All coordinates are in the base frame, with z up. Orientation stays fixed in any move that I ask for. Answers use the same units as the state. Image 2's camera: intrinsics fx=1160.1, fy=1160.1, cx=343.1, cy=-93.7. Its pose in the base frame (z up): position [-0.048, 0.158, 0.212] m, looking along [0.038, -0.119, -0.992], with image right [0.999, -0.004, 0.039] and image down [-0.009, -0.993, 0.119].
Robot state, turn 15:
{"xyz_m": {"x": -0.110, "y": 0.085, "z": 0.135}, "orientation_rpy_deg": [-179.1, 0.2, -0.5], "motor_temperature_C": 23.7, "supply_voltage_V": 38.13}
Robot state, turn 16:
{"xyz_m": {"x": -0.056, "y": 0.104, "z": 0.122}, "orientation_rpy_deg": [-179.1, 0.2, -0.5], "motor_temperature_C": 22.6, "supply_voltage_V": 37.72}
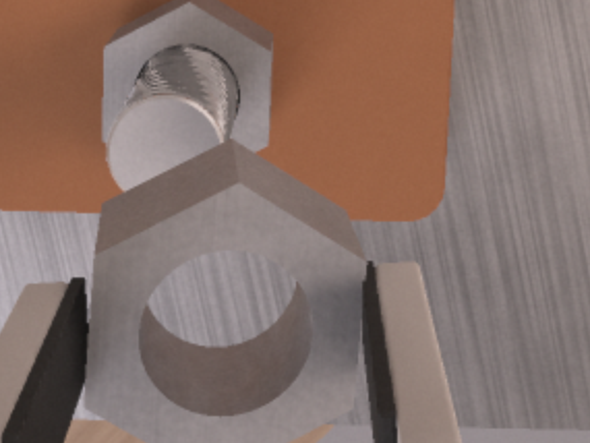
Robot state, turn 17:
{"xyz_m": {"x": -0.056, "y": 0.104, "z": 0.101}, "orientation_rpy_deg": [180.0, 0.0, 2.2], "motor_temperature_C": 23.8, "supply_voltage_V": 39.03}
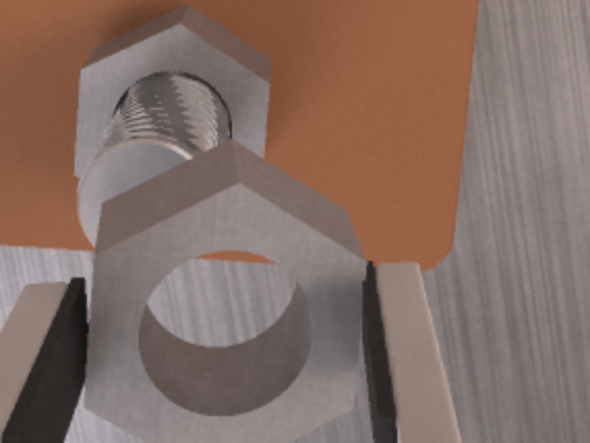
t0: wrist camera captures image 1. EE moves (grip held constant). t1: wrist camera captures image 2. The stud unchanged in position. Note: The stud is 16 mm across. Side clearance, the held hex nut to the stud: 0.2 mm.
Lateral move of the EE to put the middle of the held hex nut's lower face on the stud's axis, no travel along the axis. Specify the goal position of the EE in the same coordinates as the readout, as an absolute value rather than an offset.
{"x": -0.065, "y": 0.108, "z": 0.101}

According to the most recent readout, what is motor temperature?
23.8 C

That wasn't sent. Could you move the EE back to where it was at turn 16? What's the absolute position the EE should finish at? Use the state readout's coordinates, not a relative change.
{"x": -0.056, "y": 0.104, "z": 0.122}
